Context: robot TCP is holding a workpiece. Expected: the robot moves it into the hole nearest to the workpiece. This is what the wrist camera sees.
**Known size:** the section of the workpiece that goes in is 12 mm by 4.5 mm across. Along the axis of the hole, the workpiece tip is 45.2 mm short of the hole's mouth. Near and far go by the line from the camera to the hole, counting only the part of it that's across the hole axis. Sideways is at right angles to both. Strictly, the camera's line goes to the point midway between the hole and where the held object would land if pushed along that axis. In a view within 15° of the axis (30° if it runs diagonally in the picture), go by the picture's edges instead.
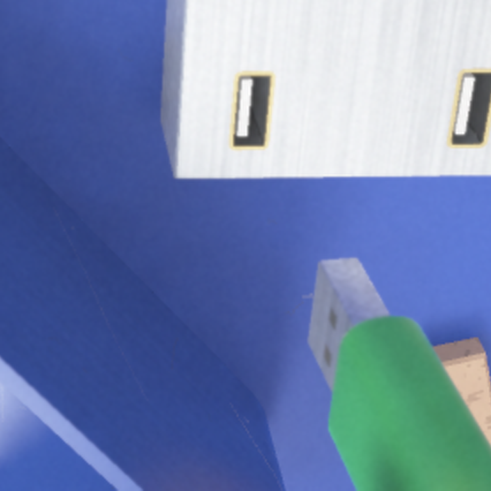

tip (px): (331, 299)

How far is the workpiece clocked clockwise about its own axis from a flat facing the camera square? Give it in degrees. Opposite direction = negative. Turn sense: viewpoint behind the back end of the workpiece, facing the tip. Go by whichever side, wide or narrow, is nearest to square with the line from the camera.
27
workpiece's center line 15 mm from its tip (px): (384, 399)

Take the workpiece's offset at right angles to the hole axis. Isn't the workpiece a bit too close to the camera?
Yes

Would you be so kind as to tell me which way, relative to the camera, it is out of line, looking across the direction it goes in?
Toward the camera

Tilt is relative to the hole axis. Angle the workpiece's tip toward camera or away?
away

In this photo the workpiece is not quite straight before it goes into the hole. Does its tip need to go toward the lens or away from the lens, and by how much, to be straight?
Away from the lens, 3°
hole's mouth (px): (251, 111)

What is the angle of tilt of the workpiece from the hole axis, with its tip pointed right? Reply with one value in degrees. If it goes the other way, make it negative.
-6

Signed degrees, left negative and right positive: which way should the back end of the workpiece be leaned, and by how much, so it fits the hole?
-6°
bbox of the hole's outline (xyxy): [232, 74, 271, 146]

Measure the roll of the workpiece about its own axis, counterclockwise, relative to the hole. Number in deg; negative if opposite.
0
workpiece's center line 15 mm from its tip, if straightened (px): (367, 398)
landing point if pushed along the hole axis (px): (254, 90)
